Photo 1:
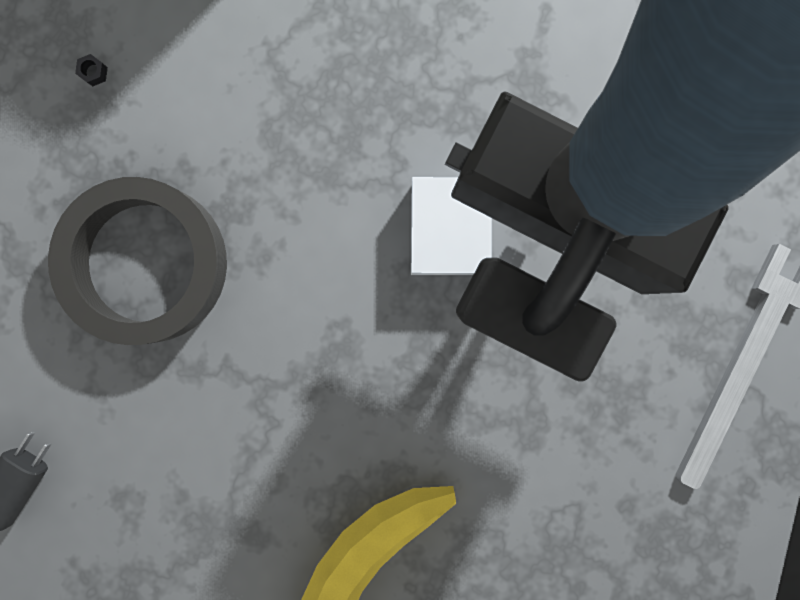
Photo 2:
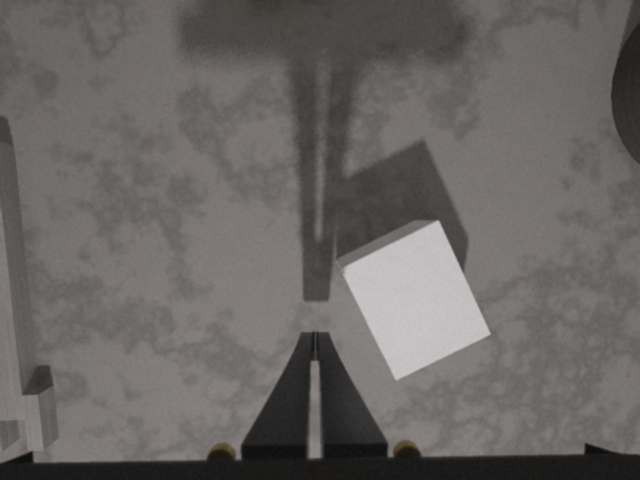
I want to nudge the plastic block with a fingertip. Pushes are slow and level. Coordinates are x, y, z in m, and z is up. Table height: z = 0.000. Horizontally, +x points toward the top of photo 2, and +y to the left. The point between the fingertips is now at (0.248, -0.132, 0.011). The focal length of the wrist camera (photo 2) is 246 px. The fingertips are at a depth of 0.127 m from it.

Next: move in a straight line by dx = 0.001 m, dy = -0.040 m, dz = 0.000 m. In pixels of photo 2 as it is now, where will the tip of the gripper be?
(391, 333)

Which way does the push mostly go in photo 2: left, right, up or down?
right

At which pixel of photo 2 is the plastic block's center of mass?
(405, 293)

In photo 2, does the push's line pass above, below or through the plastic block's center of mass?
Below it

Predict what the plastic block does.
It slides, and turns counterclockwise by about 25° (seen from above).

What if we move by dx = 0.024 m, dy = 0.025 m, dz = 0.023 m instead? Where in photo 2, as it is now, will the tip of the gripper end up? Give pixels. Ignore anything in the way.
(254, 306)
